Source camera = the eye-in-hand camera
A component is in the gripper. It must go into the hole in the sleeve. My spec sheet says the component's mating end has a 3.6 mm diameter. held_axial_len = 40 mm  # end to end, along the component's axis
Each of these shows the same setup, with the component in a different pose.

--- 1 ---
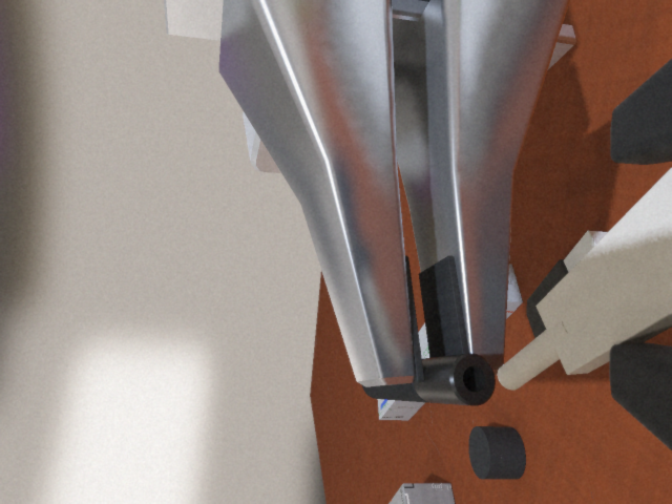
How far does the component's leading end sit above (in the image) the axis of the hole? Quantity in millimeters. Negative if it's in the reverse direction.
0.0
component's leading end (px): (508, 378)
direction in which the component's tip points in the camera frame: [-0.21, 0.59, 0.78]
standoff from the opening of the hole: 7.0 mm

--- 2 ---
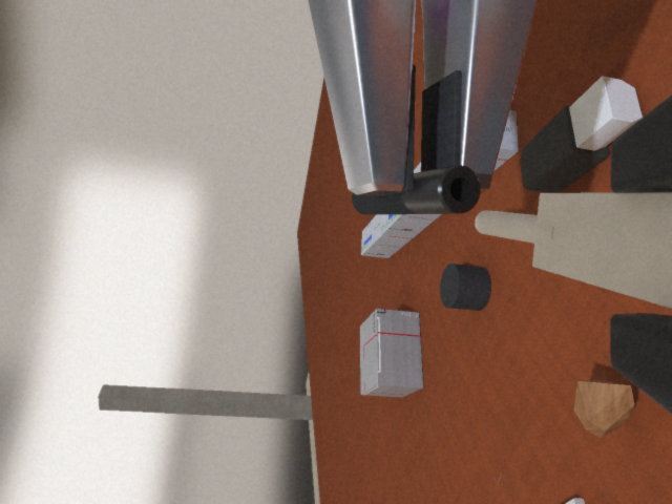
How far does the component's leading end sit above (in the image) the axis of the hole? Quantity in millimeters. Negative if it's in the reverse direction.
-5.3
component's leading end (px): (484, 222)
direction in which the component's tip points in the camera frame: [-0.30, -0.14, 0.94]
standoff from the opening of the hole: 6.8 mm

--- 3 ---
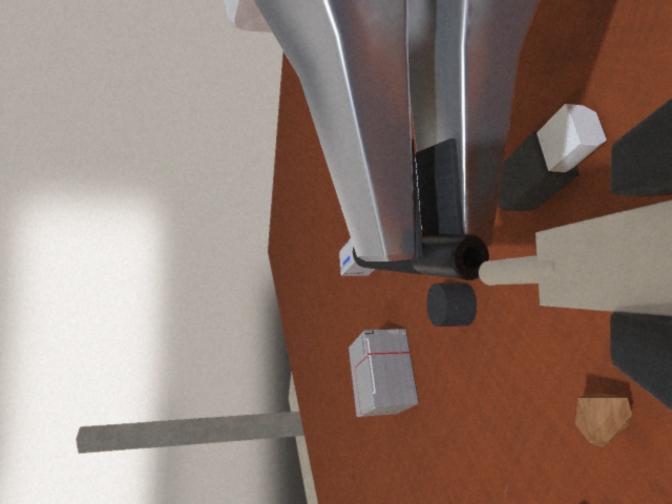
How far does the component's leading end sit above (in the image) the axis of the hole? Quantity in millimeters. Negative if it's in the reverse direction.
-2.3
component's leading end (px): (488, 273)
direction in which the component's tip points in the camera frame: [-0.27, 0.09, 0.96]
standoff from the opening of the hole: 9.4 mm

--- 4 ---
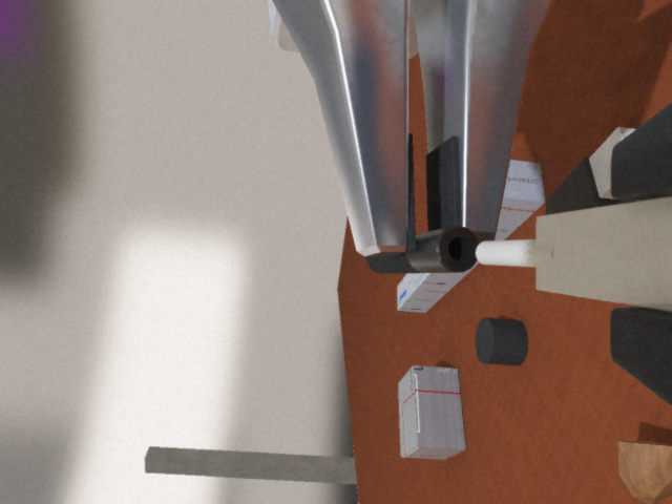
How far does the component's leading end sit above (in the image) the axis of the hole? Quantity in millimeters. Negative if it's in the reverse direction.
-1.1
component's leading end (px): (485, 252)
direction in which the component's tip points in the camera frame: [-0.29, 0.00, 0.96]
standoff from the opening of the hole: 8.2 mm

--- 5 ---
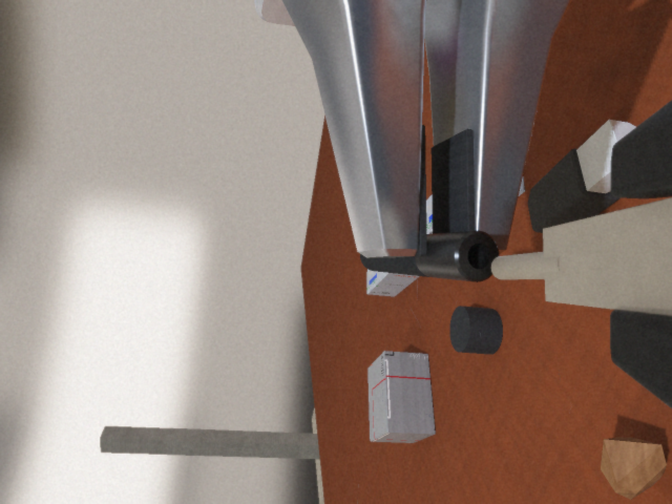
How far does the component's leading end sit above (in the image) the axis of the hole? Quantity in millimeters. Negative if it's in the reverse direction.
-1.7
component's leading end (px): (501, 267)
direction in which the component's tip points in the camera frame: [-0.19, 0.06, 0.98]
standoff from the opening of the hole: 1.4 mm

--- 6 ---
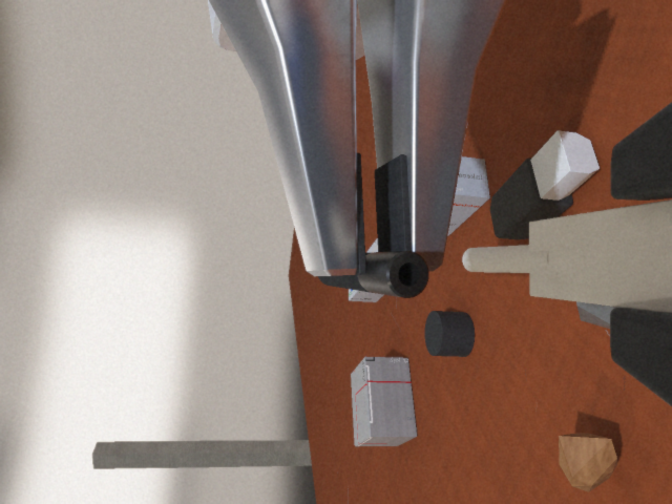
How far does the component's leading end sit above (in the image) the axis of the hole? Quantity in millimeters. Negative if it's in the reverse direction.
2.5
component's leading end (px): (471, 259)
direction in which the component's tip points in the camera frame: [-0.39, 0.03, 0.92]
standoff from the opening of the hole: 10.6 mm

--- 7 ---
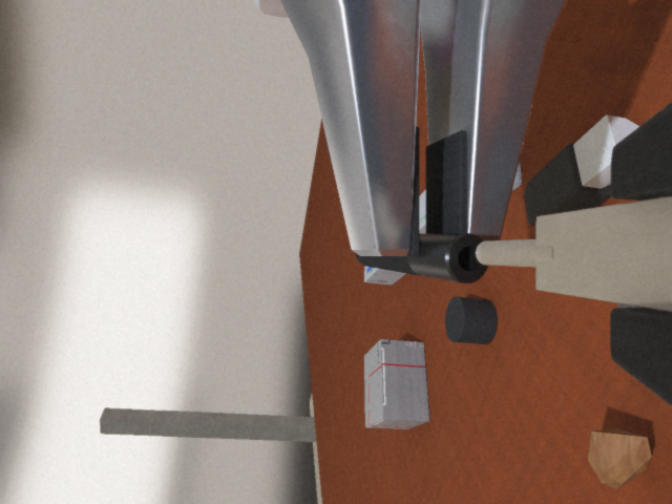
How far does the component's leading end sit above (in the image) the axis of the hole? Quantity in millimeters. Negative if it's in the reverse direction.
1.0
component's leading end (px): (485, 252)
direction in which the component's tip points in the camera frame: [-0.29, 0.00, 0.96]
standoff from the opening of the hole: 3.0 mm
